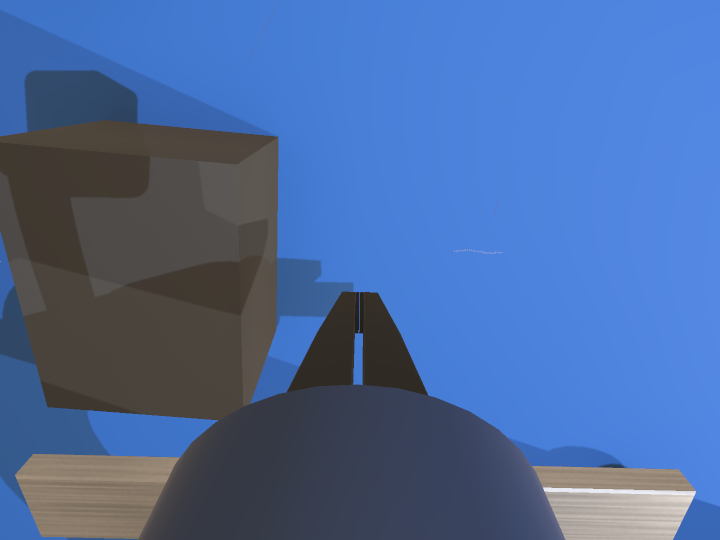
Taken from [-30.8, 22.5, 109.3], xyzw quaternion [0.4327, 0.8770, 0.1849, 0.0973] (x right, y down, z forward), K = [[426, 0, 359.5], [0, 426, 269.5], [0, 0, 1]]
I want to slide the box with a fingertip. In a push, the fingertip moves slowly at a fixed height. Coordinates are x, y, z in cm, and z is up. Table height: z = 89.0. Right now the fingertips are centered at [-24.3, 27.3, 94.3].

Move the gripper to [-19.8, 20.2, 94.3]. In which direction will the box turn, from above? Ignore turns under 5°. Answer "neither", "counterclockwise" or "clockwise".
neither

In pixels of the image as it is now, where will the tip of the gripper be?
[148, 283]

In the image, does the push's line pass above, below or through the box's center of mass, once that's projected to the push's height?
Through it
